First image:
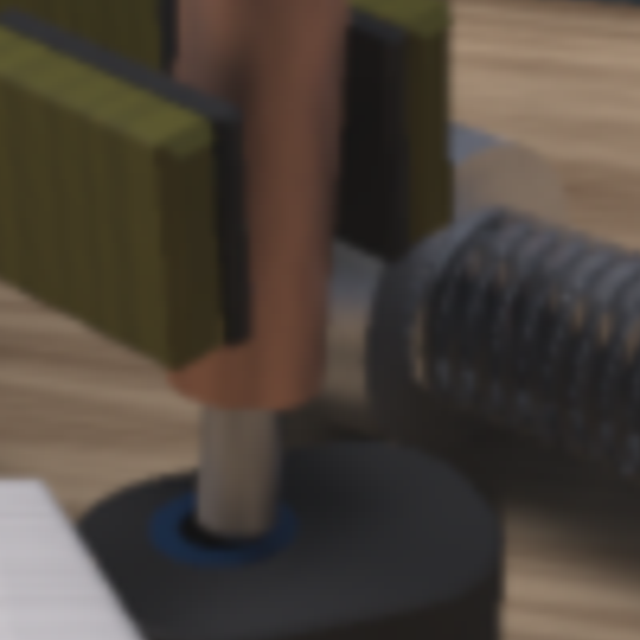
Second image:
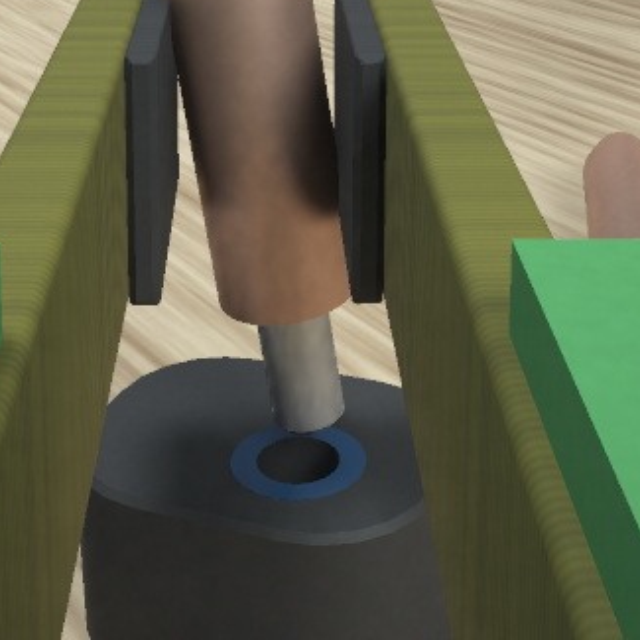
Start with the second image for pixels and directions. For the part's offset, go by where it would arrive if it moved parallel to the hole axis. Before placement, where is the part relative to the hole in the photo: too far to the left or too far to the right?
It's too far to the right.
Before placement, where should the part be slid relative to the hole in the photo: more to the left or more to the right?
It should be slid more to the left.
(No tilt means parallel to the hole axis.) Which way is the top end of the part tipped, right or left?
It's tipped left.
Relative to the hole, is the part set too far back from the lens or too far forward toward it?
Too far back from the lens, 3 mm.
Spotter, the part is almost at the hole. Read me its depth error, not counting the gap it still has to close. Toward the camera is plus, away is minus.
-3 mm
